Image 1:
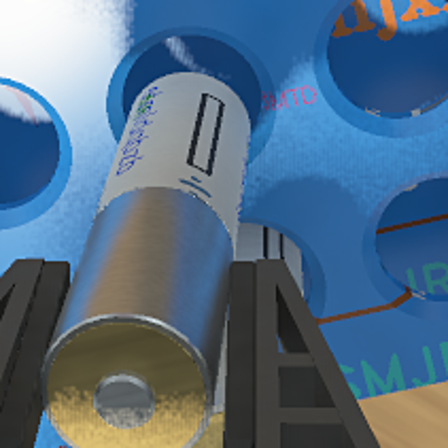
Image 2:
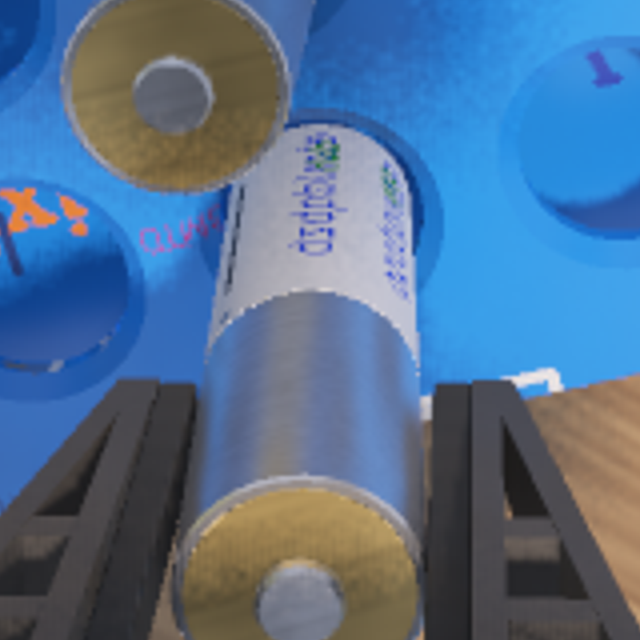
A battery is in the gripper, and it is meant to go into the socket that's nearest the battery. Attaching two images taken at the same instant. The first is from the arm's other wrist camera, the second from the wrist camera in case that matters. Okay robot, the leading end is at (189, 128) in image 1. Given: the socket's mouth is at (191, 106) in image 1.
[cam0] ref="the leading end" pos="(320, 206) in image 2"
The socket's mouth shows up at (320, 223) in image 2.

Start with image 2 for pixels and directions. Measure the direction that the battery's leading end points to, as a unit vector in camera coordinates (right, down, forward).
[-0.03, -0.23, 0.97]

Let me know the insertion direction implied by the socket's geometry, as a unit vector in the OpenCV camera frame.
[0.02, -0.24, 0.97]

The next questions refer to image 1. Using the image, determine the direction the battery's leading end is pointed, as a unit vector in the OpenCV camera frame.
[0.07, -0.25, 0.97]

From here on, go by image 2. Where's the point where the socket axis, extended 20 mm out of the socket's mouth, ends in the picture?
(298, 349)

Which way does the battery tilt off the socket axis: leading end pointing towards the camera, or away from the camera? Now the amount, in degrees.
1° away

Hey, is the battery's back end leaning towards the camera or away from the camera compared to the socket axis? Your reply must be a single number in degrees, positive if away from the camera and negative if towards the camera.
-1

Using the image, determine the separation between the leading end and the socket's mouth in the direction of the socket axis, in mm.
1.4

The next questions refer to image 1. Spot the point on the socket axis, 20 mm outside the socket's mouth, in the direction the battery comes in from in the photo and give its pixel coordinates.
(182, 186)

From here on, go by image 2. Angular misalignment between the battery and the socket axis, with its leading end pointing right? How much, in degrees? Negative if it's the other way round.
-3

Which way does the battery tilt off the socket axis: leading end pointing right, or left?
Left

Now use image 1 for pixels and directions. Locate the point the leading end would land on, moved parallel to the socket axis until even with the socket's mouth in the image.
(190, 123)

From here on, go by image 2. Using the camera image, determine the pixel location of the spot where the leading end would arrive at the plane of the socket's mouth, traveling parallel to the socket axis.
(321, 199)

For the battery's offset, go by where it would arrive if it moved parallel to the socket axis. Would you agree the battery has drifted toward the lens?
Yes

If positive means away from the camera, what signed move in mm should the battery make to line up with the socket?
+2.1 mm

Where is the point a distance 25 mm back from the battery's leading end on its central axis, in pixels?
(312, 365)

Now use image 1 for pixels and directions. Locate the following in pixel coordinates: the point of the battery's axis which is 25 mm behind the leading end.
(163, 237)

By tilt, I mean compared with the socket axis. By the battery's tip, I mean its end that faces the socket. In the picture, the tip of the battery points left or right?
right

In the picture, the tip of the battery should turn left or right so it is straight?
left
